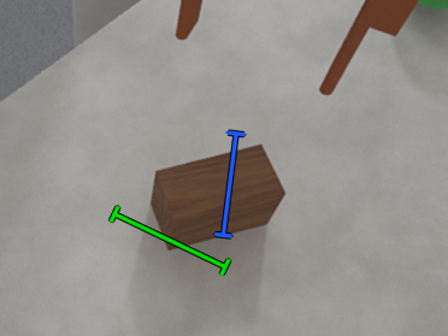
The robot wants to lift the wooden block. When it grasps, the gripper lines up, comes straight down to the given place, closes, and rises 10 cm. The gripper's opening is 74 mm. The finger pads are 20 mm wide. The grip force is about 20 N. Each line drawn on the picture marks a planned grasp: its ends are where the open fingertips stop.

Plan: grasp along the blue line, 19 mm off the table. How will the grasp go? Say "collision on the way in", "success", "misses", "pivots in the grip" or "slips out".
success
